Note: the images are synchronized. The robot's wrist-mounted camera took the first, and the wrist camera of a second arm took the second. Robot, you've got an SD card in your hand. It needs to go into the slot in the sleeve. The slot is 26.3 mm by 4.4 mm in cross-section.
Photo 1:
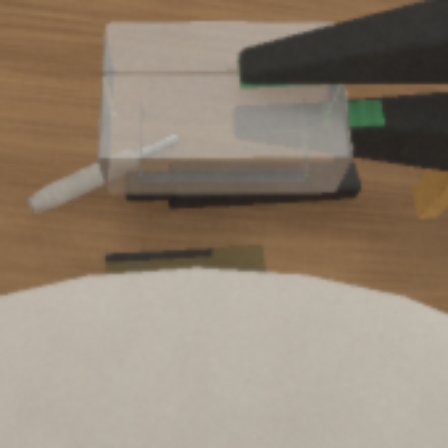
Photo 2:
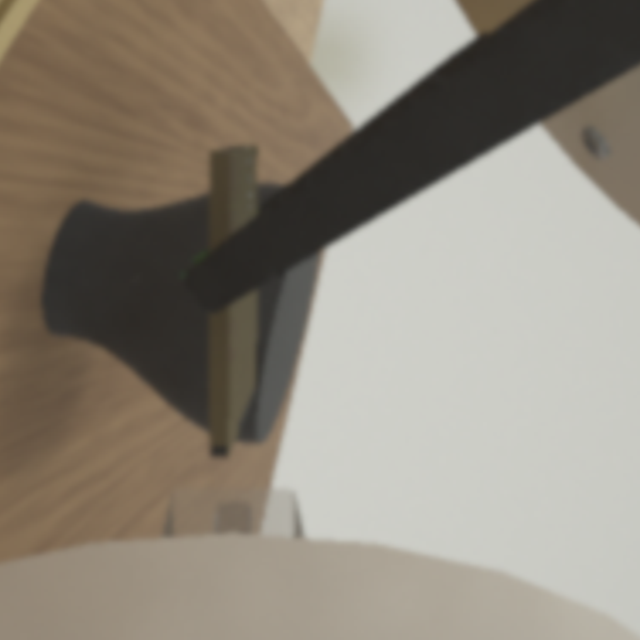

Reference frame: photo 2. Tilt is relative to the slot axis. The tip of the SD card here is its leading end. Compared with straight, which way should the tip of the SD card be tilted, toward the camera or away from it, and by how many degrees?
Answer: Toward the camera, 6°
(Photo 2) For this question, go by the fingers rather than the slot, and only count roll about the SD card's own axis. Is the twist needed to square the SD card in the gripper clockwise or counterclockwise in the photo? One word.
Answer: counterclockwise
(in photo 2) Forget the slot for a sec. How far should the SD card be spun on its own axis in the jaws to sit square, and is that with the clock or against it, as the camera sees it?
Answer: 8 degrees against the clock
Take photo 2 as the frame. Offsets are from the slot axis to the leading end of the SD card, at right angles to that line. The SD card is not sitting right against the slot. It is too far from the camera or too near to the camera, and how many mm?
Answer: Too far from the camera, by 6 mm.
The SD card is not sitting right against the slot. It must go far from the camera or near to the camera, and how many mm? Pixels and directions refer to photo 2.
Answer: Near to the camera, by 6 mm.
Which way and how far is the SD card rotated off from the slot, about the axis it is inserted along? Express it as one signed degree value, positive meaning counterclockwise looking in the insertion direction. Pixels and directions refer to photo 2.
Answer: -8°
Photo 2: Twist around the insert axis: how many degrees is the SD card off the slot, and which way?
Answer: 8°, clockwise
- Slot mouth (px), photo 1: (224, 177)
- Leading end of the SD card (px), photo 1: (183, 251)
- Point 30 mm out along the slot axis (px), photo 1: (227, 369)
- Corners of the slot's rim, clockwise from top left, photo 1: (139, 172), (309, 171), (305, 181), (141, 182)
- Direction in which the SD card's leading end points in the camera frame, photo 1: [-0.10, -0.91, 0.41]
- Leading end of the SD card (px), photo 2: (234, 422)
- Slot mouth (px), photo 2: (233, 537)
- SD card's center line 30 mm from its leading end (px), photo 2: (236, 164)
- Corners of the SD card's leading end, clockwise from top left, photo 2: (239, 393), (255, 394), (228, 459), (209, 457)
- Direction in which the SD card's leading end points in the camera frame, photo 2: [0.00, 0.97, 0.23]
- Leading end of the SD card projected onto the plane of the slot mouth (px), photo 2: (234, 519)
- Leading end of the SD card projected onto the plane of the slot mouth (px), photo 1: (184, 176)
